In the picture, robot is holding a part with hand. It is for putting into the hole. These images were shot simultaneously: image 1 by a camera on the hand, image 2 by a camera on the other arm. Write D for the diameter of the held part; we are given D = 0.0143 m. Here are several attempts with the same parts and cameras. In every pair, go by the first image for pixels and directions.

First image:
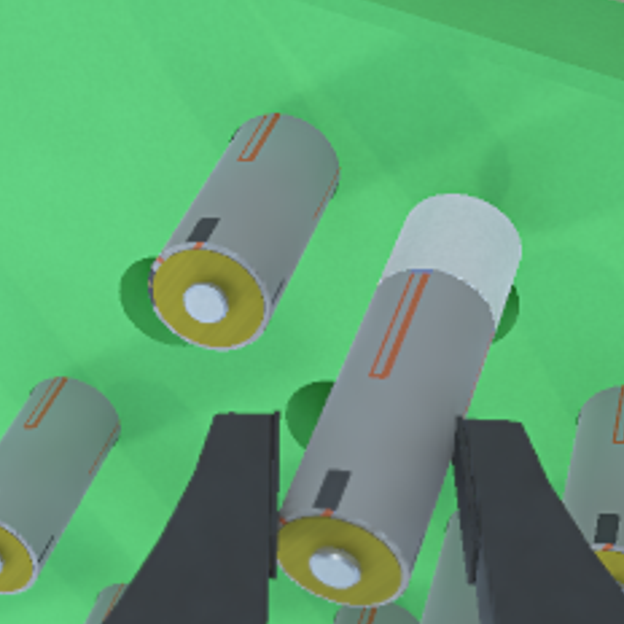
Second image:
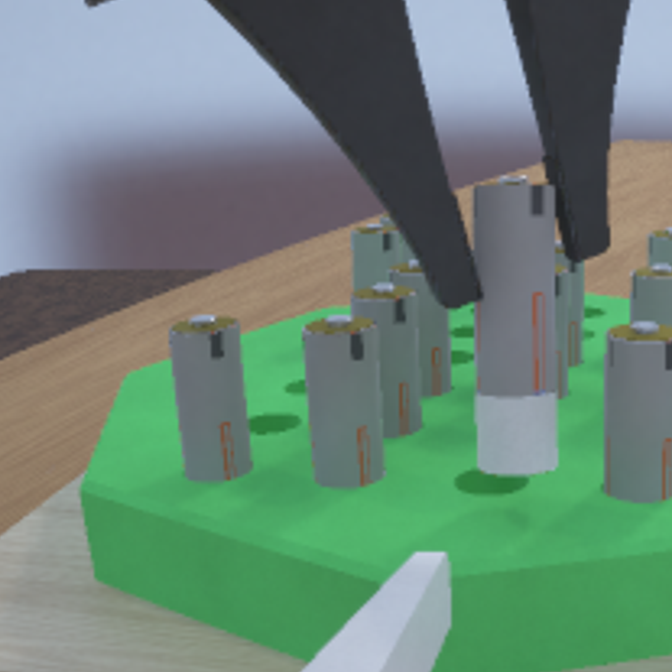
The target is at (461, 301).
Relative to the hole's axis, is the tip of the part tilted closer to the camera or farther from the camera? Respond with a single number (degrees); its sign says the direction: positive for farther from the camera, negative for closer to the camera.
-8
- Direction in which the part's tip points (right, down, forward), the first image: [0.32, -0.66, 0.68]
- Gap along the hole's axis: 7.5 mm

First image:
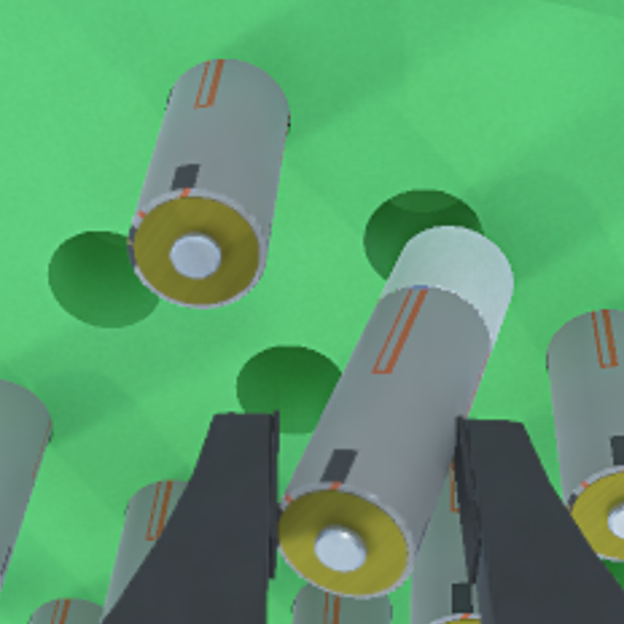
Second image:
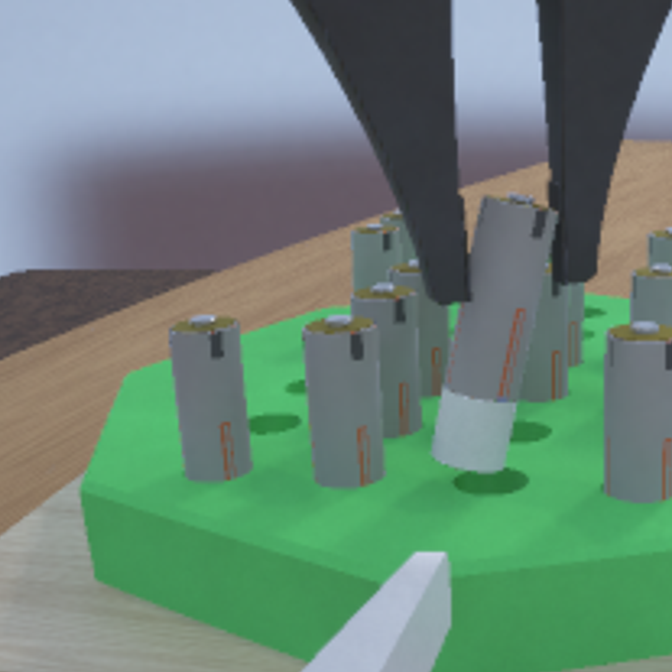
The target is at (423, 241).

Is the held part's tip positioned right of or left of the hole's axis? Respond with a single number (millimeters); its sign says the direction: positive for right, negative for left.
3.8

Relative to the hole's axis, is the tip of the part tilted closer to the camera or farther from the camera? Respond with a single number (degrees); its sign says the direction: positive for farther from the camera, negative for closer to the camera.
1
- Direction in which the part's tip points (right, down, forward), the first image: [0.31, -0.54, 0.79]
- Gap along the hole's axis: 3.8 mm

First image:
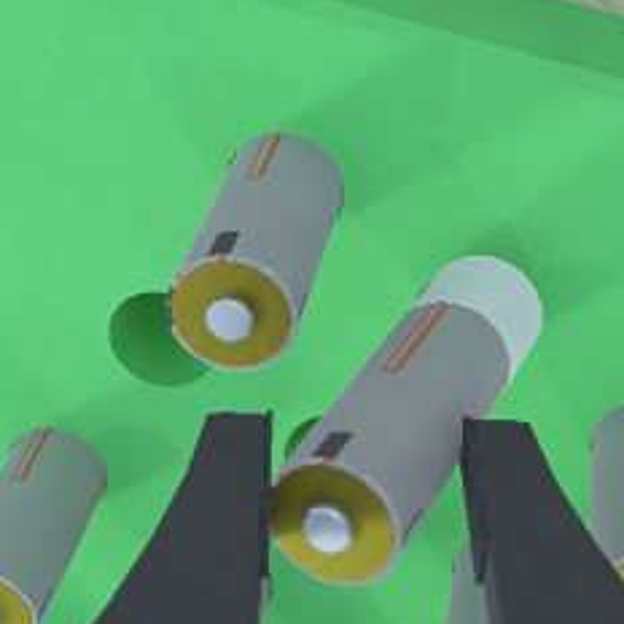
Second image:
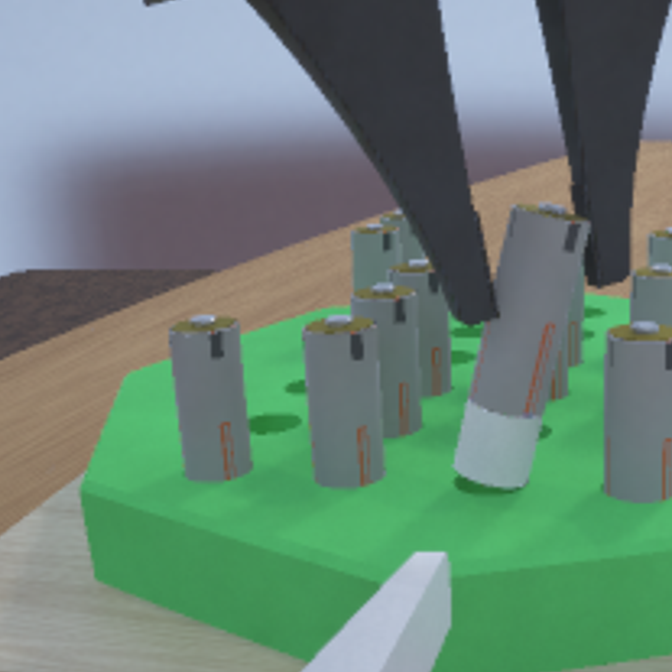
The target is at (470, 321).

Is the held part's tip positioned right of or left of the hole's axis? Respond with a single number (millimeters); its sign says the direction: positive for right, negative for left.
1.6

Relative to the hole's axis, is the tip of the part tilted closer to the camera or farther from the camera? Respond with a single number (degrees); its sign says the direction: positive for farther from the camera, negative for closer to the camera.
3
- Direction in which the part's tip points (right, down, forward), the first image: [0.40, -0.42, 0.81]
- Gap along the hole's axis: 3.1 mm
